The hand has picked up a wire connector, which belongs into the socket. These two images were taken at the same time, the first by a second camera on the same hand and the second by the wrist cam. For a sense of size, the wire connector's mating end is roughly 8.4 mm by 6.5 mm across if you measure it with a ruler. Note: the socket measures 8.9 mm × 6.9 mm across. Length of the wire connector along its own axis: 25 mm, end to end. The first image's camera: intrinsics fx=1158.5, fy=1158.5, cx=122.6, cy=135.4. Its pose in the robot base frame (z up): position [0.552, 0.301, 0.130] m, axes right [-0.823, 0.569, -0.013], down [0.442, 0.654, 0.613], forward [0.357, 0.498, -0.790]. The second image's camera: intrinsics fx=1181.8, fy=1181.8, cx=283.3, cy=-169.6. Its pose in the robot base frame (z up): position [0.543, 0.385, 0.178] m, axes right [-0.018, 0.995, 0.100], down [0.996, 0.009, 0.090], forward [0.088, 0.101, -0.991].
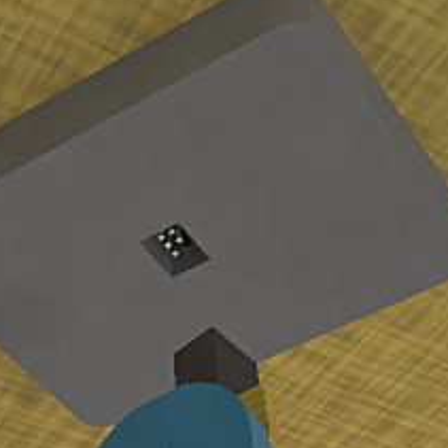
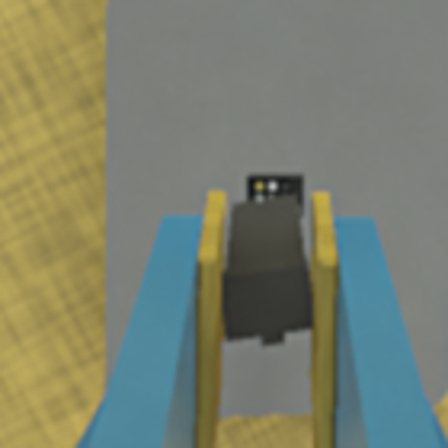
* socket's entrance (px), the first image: [175, 250]
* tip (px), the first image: [214, 357]
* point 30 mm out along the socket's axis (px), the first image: [180, 412]
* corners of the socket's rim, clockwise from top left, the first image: [138, 242], [178, 222], [210, 259], [171, 278]
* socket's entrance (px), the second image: [275, 196]
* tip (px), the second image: [268, 222]
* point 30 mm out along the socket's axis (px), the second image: [297, 290]
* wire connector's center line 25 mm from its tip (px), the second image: [267, 301]
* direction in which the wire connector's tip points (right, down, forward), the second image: [-0.01, -0.01, 1.00]
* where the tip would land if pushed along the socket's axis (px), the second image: [252, 148]
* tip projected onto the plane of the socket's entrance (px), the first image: [205, 214]

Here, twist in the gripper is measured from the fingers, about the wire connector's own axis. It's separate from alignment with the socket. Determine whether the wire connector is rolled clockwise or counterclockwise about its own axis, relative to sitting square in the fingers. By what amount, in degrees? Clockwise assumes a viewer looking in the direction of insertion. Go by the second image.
counterclockwise, 9 deg

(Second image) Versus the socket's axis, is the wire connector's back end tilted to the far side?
no

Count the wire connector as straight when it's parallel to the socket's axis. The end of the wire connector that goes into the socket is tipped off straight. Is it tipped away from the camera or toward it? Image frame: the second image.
away

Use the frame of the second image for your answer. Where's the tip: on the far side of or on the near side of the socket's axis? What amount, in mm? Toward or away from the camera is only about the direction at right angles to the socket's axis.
near side, 8.3 mm

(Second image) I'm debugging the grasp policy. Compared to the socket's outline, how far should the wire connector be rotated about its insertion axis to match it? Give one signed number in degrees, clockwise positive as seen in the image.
9°

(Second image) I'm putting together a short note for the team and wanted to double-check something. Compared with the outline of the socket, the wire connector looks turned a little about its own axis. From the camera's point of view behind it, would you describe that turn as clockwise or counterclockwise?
Counterclockwise

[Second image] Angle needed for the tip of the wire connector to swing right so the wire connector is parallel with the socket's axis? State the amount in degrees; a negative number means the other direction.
-4

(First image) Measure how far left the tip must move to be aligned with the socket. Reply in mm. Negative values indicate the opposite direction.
4.8

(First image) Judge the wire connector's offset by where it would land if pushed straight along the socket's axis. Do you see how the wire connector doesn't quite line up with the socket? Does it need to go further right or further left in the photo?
It needs to go further left.
